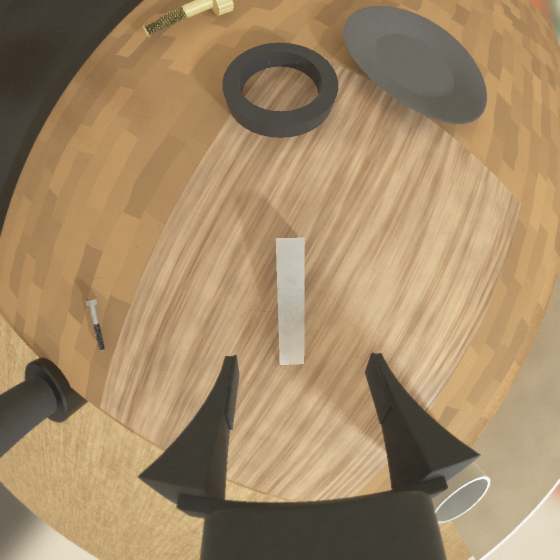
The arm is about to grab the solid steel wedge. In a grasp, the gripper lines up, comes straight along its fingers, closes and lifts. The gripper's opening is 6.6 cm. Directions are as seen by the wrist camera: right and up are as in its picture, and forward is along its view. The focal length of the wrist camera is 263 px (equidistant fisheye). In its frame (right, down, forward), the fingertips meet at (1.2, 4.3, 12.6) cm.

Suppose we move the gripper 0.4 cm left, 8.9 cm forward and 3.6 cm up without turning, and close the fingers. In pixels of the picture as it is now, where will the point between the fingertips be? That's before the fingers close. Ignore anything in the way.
(290, 287)

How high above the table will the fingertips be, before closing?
1.6 cm

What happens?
It's held firmly, and lifts cleanly.
